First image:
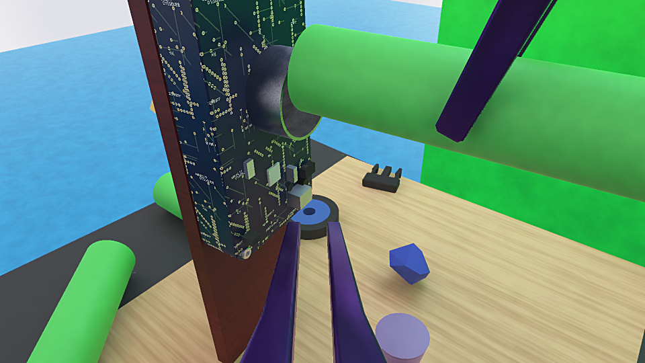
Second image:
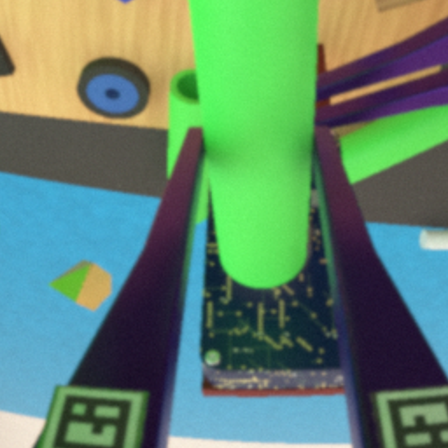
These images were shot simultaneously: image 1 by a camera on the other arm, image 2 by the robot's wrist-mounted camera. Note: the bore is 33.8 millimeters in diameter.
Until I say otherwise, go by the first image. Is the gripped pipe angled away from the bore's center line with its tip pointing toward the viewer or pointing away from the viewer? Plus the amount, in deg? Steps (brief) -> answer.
Tip at (311, 68)
50 mm back along its center line: (435, 95)
If it were straight, that would be at (435, 91)
The difference has a component of 1.2 px away from the viewer
At about 0.79 px/mm, that's 1.2 / 0.79 = 1.5 mm
Its tail end leans asin(1.5 / 50) = 2° that way, so its tip points toward the viewer
So: 2° toward

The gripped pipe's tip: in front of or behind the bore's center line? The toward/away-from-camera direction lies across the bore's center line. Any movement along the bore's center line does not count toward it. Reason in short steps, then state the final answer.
The first image: tip at (311, 68), bore at (306, 96)
The second image: tip at (263, 251), bore at (267, 229)
Let g be the gap along the axis, d the offset away from the first image's camera, and s the offset downward in the first image
s ≈ -11.0 mm
In the first image it looks -0.3 mm out along the axis: 0.85 g + 0.52 d + 0.02 s = -0.3
In the second image it looks -1.8 mm across the axis (right is positive): -0.92 d + 0.4 s = -1.8
Solving: g = 1.6 mm, d = -2.8 mm
So: in front

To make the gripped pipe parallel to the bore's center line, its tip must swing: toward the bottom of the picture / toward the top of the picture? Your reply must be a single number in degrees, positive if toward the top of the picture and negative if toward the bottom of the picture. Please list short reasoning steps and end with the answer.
Tip at (311, 68)
50 mm back along its center line: (435, 95)
If it were straight, that would be at (435, 91)
The difference has a component of 3.5 px toward the bottom of the picture
At about 3.01 px/mm, that's 3.5 / 3.01 = 1.2 mm
Its tail end leans asin(1.2 / 50) = 1° that way, so its tip points toward the top of the picture
So: -1

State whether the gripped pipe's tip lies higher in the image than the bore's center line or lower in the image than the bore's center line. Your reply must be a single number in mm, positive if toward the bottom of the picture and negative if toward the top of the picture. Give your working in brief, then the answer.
Tip at (311, 68), bore at (306, 96)
Gap along the axis ≈ 1.7 mm
Pushed straight in, it lands at (308, 68)
Its miss has a component of 28.2 px toward the top of the picture
Scale that way ≈ 2.56 px/mm
Offset = 28.2 / 2.56 = 11.0 mm
So: -11.0
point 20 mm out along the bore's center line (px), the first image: (350, 106)
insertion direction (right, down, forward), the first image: [-0.85, -0.27, 0.45]
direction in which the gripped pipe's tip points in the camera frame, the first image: [-0.86, -0.29, 0.42]
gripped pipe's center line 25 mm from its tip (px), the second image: (261, 213)
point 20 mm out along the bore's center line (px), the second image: (267, 201)
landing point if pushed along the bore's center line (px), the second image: (263, 253)

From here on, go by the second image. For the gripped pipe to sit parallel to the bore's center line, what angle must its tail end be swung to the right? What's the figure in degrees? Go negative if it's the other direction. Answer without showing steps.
1

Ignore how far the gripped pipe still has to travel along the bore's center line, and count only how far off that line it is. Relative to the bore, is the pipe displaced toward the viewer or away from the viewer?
Toward the viewer

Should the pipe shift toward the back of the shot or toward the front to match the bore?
Toward the back
